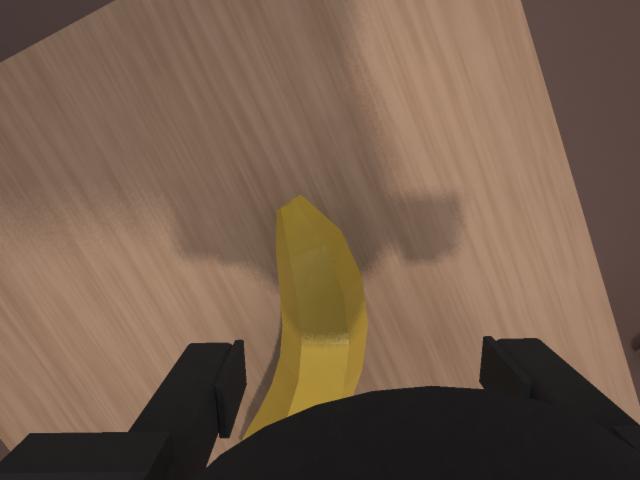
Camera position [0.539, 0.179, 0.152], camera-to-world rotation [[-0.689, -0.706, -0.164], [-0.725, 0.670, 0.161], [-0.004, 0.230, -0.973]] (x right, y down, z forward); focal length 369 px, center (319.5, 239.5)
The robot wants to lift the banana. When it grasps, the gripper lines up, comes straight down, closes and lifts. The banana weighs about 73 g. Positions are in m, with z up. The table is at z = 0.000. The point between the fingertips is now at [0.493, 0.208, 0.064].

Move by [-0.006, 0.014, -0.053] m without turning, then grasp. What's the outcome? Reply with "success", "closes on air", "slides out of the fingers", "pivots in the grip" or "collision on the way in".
success

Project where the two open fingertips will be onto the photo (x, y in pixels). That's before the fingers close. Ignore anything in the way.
[259, 321] and [409, 319]

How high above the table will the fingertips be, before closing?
0.011 m
